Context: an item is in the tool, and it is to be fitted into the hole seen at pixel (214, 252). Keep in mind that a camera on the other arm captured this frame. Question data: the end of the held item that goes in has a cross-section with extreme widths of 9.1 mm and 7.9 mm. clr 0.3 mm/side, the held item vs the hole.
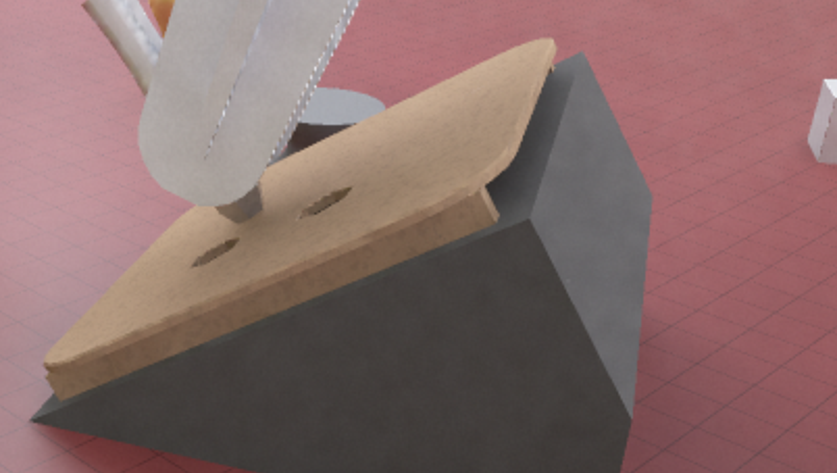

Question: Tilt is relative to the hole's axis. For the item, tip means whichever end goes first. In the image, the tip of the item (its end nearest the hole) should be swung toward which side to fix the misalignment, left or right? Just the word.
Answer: left

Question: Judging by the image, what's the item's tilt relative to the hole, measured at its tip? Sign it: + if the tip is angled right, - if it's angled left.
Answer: 4°

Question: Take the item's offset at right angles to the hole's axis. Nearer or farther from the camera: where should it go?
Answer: nearer

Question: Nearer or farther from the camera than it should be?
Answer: farther

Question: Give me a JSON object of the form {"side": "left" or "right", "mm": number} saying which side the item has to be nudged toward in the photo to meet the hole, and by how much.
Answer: {"side": "left", "mm": 8.3}

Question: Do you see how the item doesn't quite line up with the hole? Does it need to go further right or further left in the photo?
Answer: It needs to go further left.
